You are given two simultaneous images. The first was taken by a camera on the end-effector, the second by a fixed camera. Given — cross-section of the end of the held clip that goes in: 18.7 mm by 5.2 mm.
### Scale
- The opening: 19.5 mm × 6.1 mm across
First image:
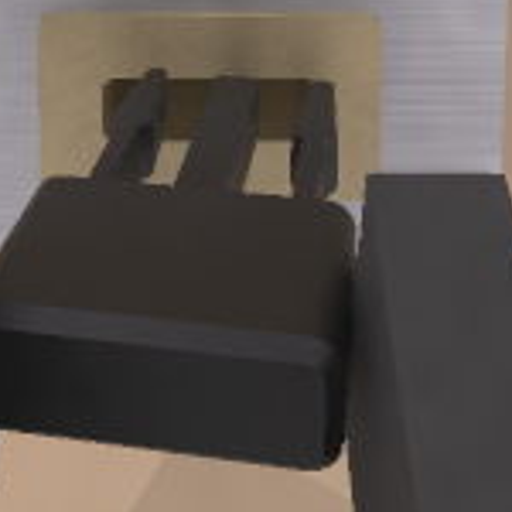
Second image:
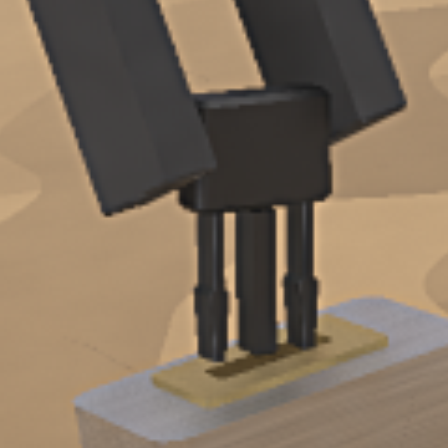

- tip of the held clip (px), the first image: (239, 102)
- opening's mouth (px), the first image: (209, 110)
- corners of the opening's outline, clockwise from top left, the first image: (101, 78), (317, 78), (316, 142), (102, 142)
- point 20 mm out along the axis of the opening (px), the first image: (210, 232)
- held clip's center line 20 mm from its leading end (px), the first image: (198, 223)
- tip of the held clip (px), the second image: (257, 352)
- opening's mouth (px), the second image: (268, 355)
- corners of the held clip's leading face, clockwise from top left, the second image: (197, 355), (297, 341), (316, 348), (215, 363)
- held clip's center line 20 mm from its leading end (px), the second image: (255, 215)
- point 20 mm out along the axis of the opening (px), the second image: (246, 224)
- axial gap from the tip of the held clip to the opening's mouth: 1.6 mm
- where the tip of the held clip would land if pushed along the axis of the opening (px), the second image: (259, 363)
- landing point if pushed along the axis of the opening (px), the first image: (238, 94)
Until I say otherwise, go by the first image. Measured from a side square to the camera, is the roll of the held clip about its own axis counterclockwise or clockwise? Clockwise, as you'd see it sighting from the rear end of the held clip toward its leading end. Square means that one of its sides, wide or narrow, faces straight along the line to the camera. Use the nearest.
counterclockwise
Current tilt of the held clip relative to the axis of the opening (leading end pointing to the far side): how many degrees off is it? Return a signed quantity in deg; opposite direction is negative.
0
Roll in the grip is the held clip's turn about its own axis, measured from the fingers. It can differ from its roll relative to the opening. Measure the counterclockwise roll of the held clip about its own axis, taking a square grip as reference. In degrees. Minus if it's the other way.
0
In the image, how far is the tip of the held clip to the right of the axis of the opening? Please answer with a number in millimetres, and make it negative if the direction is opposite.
2.7
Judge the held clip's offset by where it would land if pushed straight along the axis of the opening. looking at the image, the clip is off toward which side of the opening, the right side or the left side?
the right side
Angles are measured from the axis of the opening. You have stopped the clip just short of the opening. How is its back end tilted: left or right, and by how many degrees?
Left, 10°
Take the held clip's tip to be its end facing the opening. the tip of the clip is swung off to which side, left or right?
right
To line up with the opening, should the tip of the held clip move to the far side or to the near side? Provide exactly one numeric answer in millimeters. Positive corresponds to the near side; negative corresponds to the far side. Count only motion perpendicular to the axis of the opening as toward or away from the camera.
-1.4
